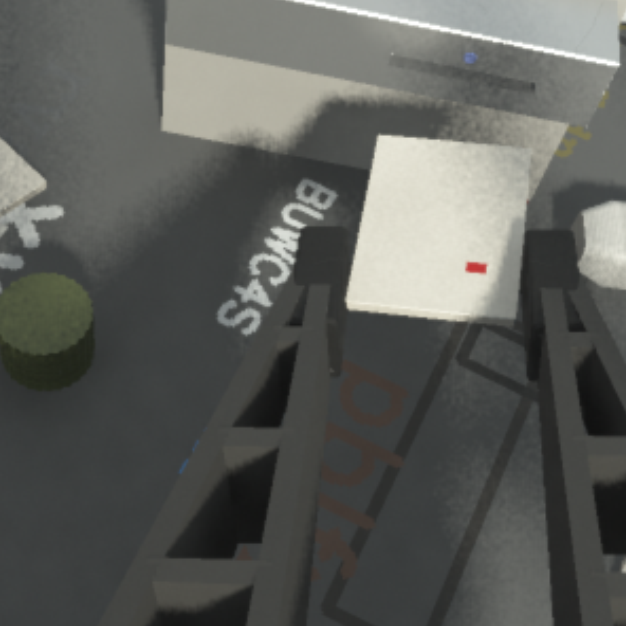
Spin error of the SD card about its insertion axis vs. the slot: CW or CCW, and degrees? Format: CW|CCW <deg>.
CCW 13
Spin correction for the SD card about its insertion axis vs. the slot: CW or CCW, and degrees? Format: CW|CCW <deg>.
CW 13
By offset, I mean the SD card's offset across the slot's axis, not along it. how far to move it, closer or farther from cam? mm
closer, 2.3 mm
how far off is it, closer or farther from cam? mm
farther, 2.3 mm
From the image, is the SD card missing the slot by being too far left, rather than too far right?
Yes
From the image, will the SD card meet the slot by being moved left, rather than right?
No
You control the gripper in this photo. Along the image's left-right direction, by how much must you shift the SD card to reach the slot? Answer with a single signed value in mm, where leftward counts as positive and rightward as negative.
-0.7 mm
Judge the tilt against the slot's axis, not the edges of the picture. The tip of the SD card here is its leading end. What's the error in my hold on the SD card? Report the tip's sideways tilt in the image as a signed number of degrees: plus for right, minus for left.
3°
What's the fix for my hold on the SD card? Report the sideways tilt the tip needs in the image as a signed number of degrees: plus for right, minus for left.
-3°
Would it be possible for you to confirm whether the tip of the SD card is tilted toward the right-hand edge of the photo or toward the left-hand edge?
It is tilted toward the right-hand edge.
